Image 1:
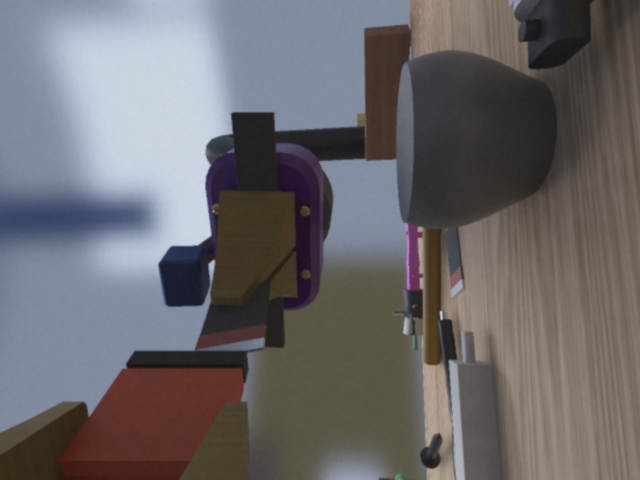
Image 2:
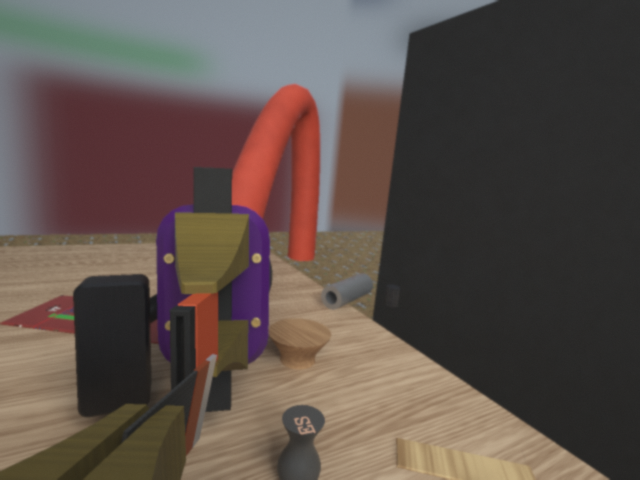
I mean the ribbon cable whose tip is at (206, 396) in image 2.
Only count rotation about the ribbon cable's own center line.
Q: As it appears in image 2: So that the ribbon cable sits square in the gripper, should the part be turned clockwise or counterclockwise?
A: Counterclockwise
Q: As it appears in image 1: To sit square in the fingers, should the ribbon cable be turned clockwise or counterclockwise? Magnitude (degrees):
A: 10.9 deg clockwise
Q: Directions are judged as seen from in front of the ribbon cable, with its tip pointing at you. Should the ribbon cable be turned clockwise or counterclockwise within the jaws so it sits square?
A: Clockwise
